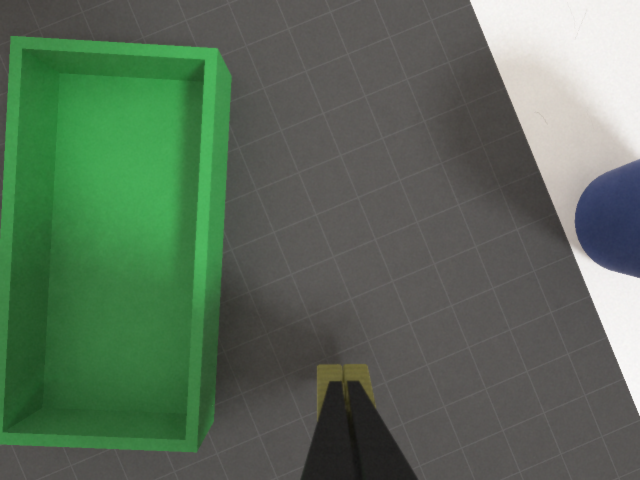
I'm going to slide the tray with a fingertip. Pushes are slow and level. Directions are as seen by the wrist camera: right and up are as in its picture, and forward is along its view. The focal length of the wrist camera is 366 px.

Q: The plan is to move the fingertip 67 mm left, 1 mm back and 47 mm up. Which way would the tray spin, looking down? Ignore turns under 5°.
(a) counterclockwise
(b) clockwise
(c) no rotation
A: c
